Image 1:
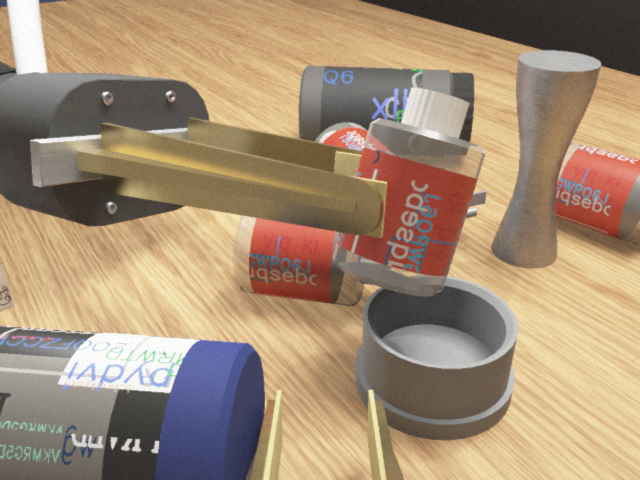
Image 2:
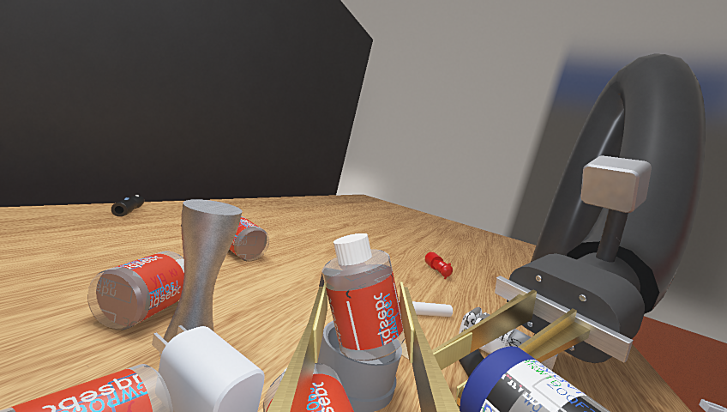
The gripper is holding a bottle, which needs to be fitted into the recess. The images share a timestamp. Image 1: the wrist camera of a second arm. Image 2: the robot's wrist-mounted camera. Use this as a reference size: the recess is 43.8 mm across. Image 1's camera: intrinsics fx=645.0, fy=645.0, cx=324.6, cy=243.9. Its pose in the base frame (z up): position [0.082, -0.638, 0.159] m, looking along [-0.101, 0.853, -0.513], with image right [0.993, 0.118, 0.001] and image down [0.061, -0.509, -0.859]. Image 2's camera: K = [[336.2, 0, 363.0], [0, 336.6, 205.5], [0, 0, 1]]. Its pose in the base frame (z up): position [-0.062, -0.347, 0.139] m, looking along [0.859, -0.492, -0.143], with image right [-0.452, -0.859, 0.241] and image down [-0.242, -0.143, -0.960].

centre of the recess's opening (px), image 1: [439, 317]
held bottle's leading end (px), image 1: [385, 278]
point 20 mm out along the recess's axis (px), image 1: [445, 266]
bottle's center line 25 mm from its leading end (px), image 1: [407, 206]
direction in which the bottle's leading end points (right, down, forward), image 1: [-0.27, 0.95, 0.16]
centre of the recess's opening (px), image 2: [362, 339]
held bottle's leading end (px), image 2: [373, 342]
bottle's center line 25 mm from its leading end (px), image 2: [364, 301]
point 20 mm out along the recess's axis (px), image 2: [370, 310]
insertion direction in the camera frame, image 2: [-0.24, 0.96, 0.14]
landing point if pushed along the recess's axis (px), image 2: [368, 358]
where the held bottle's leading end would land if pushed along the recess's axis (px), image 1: [384, 303]
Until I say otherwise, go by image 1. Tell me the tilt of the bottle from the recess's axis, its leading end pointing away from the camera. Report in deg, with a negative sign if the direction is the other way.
-23
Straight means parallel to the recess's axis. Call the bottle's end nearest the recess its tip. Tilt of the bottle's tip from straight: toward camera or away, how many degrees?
Toward, 23°
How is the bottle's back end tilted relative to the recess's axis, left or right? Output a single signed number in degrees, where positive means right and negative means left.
+12
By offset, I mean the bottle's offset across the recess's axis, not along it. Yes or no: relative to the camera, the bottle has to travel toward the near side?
Yes
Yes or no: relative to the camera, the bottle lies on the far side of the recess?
Yes
